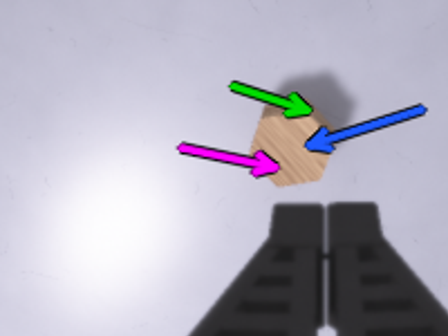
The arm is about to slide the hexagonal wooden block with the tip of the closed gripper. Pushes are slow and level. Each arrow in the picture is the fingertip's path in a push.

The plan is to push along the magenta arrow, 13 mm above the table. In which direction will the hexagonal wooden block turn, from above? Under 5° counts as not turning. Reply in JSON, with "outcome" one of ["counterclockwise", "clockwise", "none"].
{"outcome": "counterclockwise"}
